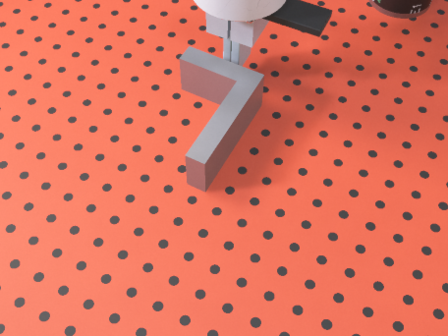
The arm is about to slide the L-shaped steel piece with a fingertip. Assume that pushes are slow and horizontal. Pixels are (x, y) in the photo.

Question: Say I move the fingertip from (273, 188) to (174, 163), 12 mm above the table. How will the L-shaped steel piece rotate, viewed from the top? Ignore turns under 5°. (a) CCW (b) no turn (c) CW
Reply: c
